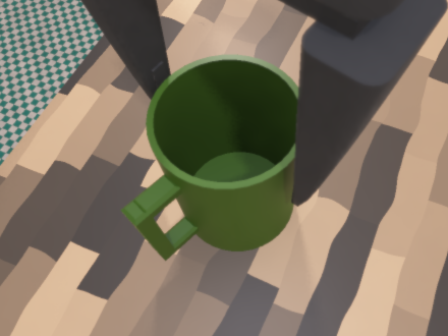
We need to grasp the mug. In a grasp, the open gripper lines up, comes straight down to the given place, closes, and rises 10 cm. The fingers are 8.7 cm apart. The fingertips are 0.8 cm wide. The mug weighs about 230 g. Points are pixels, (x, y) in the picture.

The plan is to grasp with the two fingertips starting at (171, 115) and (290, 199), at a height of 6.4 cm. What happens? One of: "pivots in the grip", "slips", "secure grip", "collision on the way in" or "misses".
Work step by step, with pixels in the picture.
Way in: clear.
The fingers overlap it by 3.0 cm from their tips.
Width at the pads: 7.8 cm
Once gripped, the pads press on it head-on.
Weight: about 230 g
Center of mass: (227, 176), 0.2 cm horizontally from the middle of where it's gripped
The pads can hold that.
Answer: secure grip
